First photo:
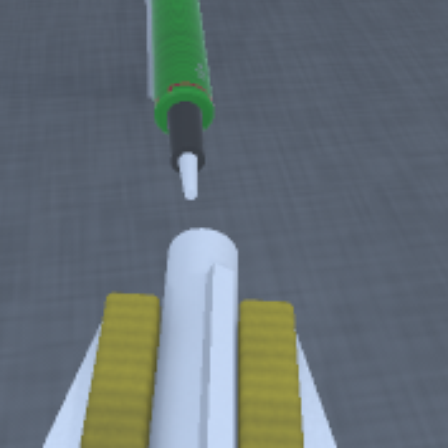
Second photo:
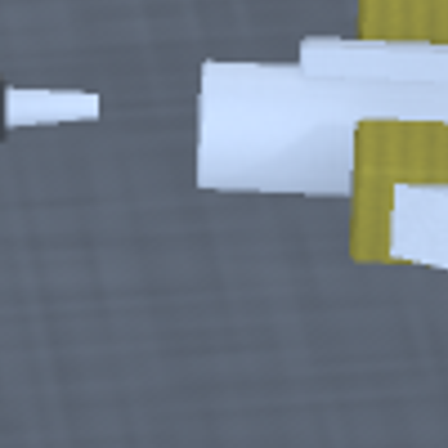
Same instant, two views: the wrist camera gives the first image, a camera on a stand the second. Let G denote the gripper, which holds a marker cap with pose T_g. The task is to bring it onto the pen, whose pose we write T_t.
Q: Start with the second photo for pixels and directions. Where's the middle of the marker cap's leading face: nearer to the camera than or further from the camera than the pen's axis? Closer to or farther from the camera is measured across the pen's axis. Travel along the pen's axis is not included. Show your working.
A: The second photo: leading end at [199, 124], pen at [98, 105]
The first photo: leading end at [203, 254], pen at [190, 194]
Let g be the gap along the axis, d the offset away from the second photo's camera, and s the offset downward in the second photo
s ≈ 1.8 mm
In the second photo it looks 8.5 mm out along the axis: 1.0 g - 0.07 d = 8.5
In the first photo it looks 1.2 mm across the axis (right is positive): 0.73 d - 0.68 s = 1.2
Solving: g = 8.7 mm, d = 3.3 mm
Answer: Further
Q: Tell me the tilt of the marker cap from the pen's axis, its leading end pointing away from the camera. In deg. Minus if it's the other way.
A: 5
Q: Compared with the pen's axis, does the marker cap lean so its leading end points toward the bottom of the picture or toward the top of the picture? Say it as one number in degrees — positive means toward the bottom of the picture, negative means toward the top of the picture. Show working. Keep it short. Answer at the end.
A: Leading end at [199, 124]
10 mm back along its center line: [318, 130]
If it were straight, that would be at [317, 122]
The difference has a component of 8.5 px toward the bottom of the picture
At about 11.84 px/mm, that's 8.5 / 11.84 = 0.7 mm
Its tail end leans asin(0.7 / 10) = 4° that way, so its leading end points toward the top of the picture
Answer: -4
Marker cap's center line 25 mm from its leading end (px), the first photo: [195, 417]
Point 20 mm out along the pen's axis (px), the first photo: [199, 301]
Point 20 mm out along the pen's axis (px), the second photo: [335, 100]
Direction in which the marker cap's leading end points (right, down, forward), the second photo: [-0.99, -0.04, 0.11]
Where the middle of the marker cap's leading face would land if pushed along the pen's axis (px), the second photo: [96, 126]
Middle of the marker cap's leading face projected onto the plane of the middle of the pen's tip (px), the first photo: [199, 211]
